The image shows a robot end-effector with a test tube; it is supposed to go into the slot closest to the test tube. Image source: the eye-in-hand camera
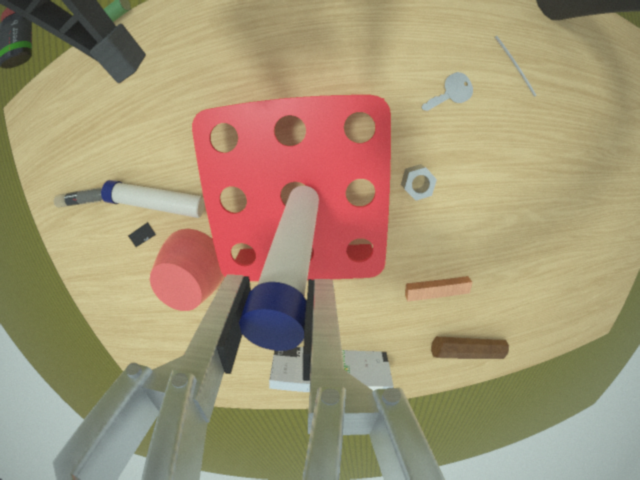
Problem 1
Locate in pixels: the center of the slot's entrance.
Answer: [295, 196]
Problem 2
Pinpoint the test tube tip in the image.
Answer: [304, 198]
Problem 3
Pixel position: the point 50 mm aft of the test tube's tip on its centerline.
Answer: [293, 239]
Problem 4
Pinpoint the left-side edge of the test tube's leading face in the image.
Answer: [291, 195]
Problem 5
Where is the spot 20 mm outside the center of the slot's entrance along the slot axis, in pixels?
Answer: [292, 206]
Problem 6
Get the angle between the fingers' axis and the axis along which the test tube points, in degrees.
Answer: 6°
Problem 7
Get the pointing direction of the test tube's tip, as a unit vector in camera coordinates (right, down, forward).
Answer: [0.08, -0.56, 0.83]
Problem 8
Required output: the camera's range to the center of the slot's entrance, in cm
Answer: 19.4 cm
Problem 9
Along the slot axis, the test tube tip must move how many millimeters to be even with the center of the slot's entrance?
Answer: 6.7 mm
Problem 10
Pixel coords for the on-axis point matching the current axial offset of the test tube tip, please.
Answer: [294, 199]
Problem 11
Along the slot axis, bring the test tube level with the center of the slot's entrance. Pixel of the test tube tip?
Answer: [304, 195]
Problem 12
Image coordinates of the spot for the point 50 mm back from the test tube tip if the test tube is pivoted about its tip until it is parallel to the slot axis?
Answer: [298, 231]
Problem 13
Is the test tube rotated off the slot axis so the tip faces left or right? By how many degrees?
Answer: Right, 2°
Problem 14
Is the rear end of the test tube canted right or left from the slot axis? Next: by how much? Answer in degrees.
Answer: Left, 2°
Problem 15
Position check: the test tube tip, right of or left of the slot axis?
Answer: Right
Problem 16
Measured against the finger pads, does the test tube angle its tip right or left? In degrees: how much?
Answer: Right, 3°
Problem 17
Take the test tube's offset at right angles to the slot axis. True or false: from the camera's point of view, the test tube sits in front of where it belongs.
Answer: True
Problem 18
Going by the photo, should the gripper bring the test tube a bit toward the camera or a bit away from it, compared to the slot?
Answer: A bit away from the camera, 1.8 mm.
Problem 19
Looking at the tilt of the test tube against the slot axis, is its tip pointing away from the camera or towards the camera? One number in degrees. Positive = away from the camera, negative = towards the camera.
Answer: -6
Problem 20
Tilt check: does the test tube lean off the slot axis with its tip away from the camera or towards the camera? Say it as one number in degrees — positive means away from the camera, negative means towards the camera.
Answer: -6
